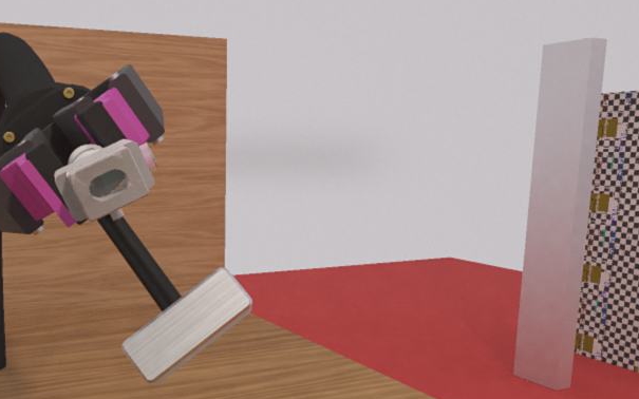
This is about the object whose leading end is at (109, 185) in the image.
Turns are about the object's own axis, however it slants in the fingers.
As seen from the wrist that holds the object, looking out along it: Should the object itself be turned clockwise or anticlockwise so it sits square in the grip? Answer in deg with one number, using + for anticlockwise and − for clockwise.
-11.4
